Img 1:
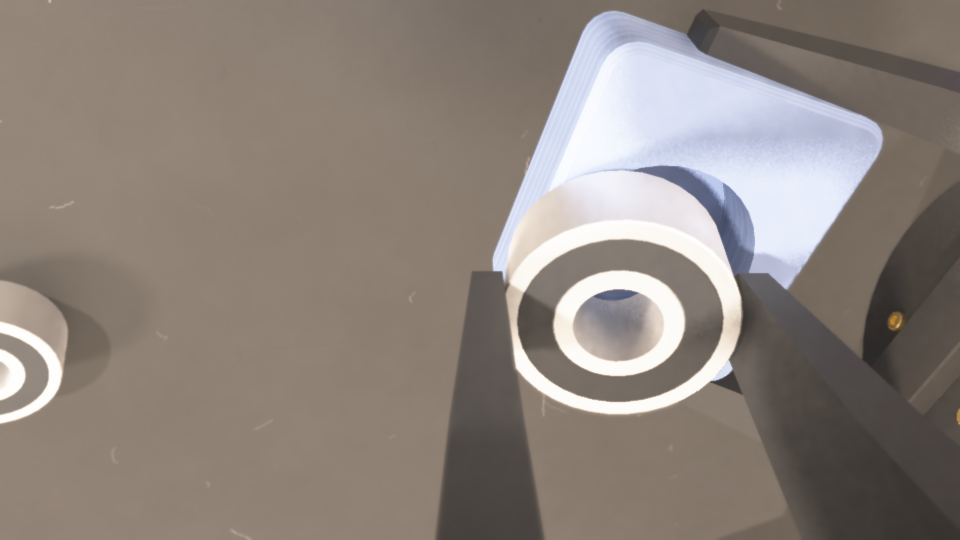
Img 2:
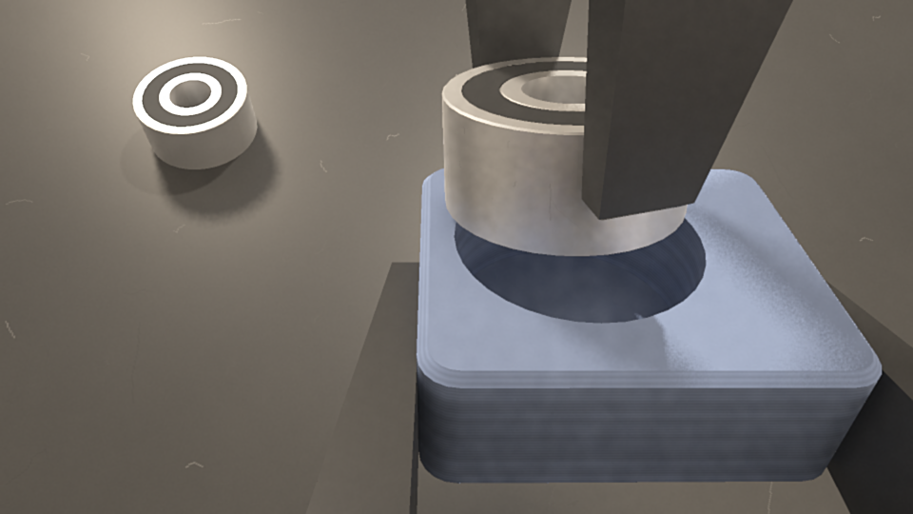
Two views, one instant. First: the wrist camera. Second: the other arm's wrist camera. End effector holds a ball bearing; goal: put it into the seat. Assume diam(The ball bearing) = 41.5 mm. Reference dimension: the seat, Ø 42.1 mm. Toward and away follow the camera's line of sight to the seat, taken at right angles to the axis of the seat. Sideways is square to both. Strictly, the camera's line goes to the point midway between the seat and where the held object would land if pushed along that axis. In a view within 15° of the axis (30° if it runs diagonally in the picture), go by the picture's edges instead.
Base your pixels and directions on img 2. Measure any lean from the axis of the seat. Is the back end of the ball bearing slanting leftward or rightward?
It slants leftward.

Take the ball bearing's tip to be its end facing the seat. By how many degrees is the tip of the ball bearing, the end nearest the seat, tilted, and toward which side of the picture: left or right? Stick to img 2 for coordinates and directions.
4° to the right

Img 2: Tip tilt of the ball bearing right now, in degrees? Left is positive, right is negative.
-4°

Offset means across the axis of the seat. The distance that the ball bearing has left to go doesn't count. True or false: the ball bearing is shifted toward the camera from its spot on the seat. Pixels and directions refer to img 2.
False

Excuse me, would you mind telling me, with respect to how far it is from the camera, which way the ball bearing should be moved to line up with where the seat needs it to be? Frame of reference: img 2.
Nearer the camera

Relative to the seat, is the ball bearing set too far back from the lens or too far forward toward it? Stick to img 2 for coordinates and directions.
Too far back from the lens, 7 mm.

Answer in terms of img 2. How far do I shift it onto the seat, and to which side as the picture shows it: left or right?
4 mm to the right

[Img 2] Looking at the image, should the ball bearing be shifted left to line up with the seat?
No

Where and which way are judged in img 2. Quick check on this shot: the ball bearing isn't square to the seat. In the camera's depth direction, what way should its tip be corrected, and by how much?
Away from the camera, 7°

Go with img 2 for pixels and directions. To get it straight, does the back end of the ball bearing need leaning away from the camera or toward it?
Toward the camera

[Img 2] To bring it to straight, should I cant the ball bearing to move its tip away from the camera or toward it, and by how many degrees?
Tip away from the camera, 7°
